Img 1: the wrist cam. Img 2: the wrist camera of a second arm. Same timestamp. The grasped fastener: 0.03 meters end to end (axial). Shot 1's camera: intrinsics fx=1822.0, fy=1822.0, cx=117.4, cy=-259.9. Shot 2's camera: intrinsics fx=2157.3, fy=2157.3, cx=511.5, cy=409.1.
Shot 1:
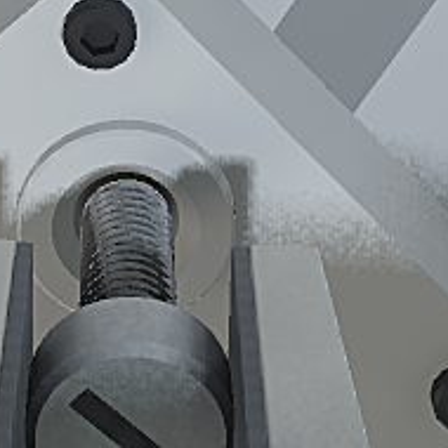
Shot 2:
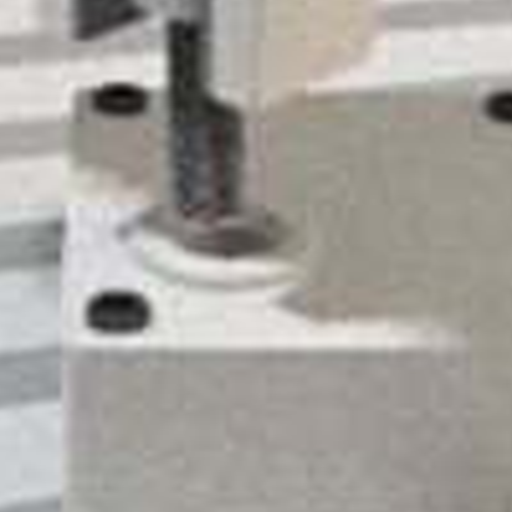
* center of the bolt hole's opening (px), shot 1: (125, 230)
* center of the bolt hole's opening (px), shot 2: (225, 229)
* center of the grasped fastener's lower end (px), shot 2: (205, 212)
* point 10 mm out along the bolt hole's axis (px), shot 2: (227, 142)
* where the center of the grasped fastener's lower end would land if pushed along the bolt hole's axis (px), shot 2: (205, 239)
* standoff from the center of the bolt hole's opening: 3.1 mm
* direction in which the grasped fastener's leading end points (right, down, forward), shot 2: [-0.07, 0.85, 0.52]
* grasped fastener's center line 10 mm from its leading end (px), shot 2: (205, 122)
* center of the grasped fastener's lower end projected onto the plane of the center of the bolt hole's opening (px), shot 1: (126, 199)
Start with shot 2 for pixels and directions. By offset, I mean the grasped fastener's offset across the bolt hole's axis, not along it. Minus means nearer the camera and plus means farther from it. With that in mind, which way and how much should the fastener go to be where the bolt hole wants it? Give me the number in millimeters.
+2.3 mm
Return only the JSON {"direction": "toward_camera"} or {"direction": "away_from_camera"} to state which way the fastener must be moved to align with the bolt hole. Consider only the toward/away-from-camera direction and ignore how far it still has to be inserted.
{"direction": "away_from_camera"}
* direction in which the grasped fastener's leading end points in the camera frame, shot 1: [-0.01, -0.28, 0.96]
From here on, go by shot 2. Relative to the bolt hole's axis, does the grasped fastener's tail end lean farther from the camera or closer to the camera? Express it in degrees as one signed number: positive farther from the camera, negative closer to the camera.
1.1
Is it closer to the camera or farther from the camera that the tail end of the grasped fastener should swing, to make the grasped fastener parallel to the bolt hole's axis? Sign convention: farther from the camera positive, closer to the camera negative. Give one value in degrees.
-1.1
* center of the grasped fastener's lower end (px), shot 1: (126, 218)
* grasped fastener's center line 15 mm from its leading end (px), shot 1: (128, 319)
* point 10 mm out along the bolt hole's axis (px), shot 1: (124, 294)
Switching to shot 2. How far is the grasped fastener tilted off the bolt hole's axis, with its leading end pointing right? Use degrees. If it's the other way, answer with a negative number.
0.8
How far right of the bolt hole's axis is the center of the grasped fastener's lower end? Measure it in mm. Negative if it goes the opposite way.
-2.1
